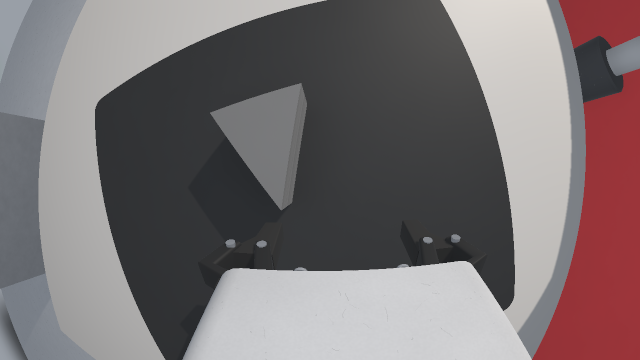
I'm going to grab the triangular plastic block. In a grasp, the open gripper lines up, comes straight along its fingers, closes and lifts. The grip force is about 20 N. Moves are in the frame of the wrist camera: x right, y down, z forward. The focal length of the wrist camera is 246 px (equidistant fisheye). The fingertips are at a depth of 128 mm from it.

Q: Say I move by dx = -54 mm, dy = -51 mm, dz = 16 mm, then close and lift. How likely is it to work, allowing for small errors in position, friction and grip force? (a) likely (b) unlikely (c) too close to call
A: a
